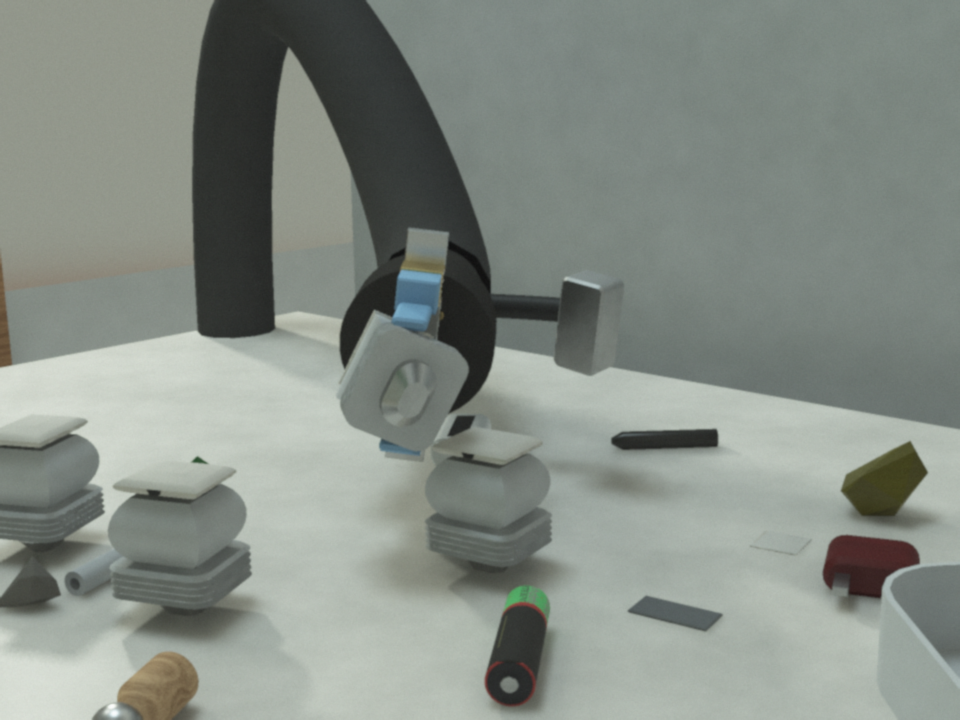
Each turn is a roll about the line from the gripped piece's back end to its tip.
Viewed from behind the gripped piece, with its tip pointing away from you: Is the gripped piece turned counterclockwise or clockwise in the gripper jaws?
counterclockwise

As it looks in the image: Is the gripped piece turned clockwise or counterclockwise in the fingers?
clockwise

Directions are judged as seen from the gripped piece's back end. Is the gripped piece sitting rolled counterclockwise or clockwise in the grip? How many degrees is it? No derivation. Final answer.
counterclockwise, 21°
